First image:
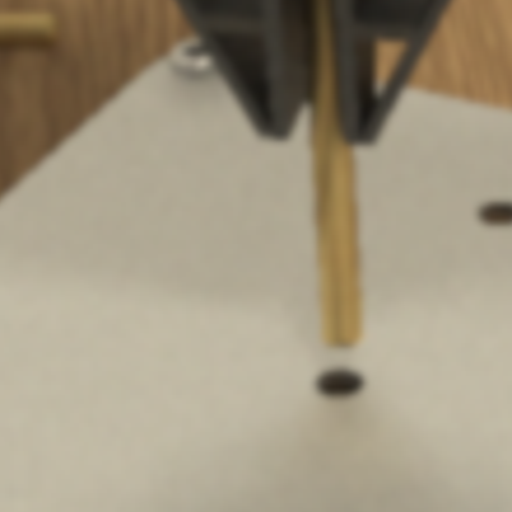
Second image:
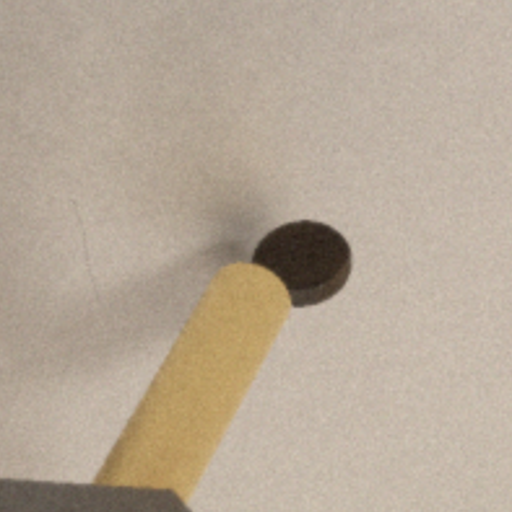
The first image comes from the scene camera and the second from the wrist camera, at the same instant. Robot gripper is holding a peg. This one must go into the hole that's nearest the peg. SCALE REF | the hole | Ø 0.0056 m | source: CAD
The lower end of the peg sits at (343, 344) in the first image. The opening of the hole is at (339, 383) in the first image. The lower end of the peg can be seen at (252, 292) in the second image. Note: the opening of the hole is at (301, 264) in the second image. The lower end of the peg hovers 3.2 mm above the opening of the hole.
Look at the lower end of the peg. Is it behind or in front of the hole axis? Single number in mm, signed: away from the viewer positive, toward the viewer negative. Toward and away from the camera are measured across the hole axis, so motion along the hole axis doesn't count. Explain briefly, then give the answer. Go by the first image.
The first image: tip at (343, 344), hole at (339, 383)
The second image: tip at (252, 292), hole at (301, 264)
Let g be the gap along the axis, d the offset away from the first image's camera, and s the offset to the right in the first image
s ≈ 0.5 mm
In the first image it looks 4.1 mm out along the axis: 0.84 g + 0.55 d = 4.1
In the second image it looks -2.7 mm across the axis (right is positive): -1.0 d - 0.03 s = -2.7
Solving: g = 3.1 mm, d = 2.7 mm
So: 2.7

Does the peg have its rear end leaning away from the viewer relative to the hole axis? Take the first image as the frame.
yes

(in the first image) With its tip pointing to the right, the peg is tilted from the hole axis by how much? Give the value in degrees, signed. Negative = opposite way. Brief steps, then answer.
Tip at (343, 344)
30 mm back along its center line: (328, 69)
If it were straight, that would be at (339, 100)
The difference has a component of 11.1 px to the left
At about 9.41 px/mm, that's 11.1 / 9.41 = 1.2 mm
Its rear end leans asin(1.2 / 30) = 2° that way, so its tip points to the right
So: 2
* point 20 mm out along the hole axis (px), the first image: (336, 224)
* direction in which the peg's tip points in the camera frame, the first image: [0.11, 0.92, 0.38]
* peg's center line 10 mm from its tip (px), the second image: (191, 401)
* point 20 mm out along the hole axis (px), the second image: (316, 473)
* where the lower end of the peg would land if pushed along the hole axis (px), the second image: (251, 263)
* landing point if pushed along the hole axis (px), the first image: (343, 369)

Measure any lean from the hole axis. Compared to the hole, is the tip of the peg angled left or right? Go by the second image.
Right.

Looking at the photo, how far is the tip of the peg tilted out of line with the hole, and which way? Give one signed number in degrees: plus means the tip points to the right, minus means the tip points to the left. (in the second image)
19°
